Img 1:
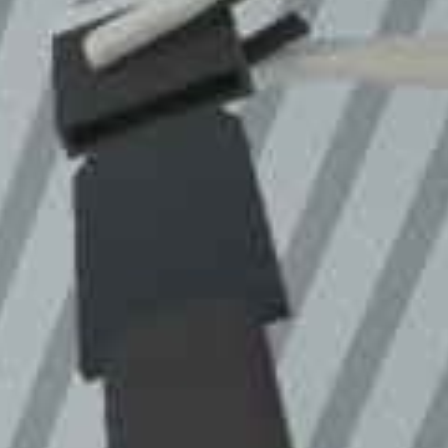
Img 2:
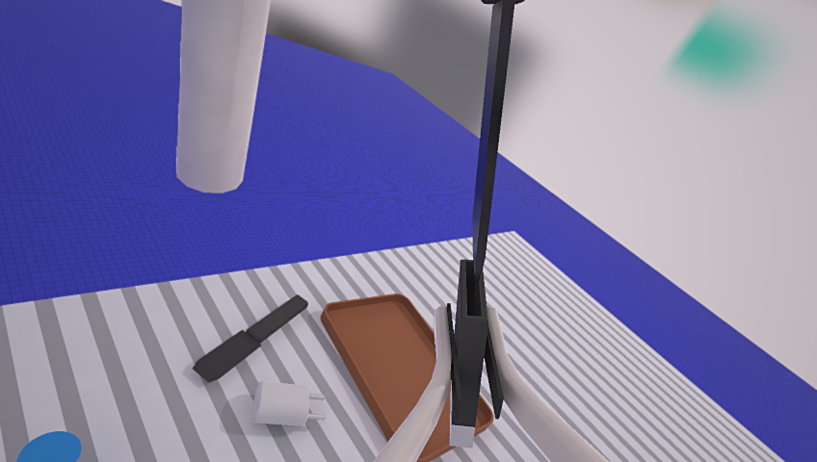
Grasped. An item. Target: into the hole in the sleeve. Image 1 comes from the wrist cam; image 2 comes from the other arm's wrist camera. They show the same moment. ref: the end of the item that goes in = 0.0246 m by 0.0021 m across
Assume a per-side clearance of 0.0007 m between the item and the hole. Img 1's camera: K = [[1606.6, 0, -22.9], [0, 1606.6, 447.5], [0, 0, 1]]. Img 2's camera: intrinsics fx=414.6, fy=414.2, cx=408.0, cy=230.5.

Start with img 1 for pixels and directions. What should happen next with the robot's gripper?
It's lined up and straight, so guide it straight in.
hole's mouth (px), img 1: (154, 109)
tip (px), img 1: (154, 130)
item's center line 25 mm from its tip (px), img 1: (165, 207)
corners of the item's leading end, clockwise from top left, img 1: (91, 149), (216, 104), (219, 111), (94, 155)
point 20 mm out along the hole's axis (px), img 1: (162, 167)
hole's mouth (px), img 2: (472, 286)
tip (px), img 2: (475, 261)
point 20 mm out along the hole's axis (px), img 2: (479, 218)
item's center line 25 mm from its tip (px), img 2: (485, 170)
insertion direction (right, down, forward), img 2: [-0.02, 0.90, 0.44]
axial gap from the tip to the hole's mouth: 7.4 mm
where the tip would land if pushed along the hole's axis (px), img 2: (473, 285)
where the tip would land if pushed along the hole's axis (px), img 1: (152, 110)
